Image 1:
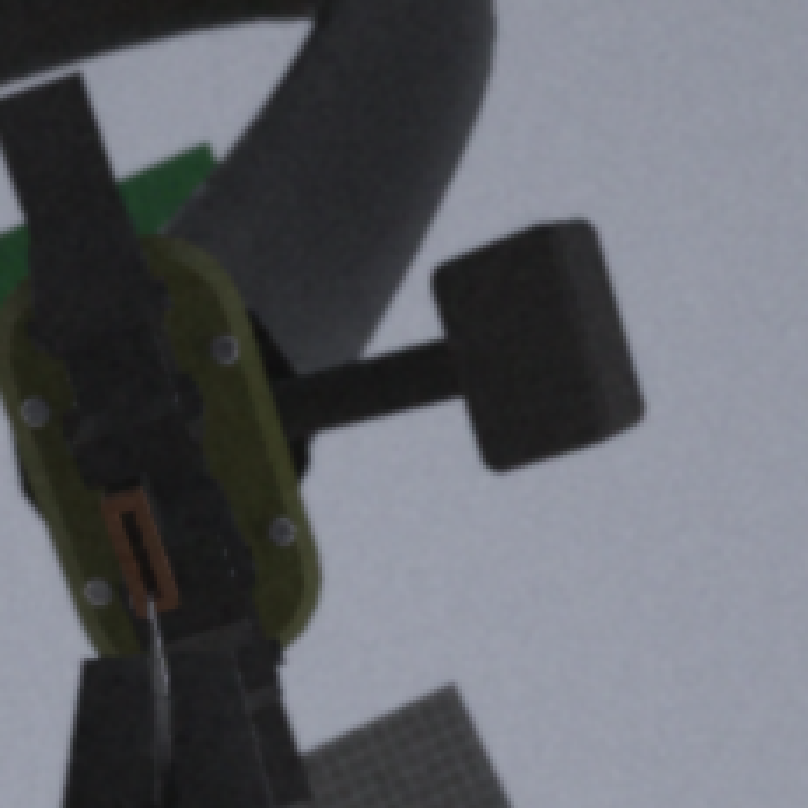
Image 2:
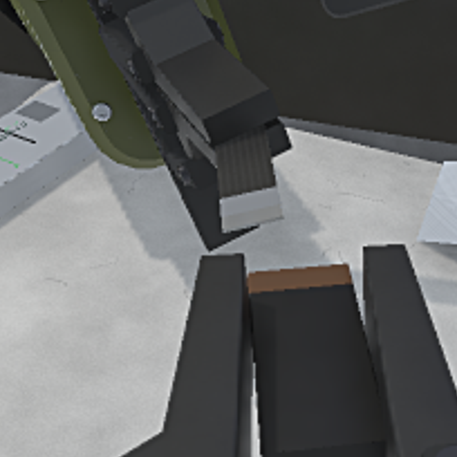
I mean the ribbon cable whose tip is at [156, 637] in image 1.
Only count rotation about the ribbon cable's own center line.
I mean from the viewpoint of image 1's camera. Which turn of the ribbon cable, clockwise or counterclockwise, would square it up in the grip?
Clockwise
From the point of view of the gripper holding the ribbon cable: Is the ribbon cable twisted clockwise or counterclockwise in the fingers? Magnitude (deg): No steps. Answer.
7° counterclockwise
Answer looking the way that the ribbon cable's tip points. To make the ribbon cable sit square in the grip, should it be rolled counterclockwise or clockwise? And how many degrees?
7° clockwise
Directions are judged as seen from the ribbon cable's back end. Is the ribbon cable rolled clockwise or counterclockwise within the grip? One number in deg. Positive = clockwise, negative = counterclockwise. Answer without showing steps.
-7
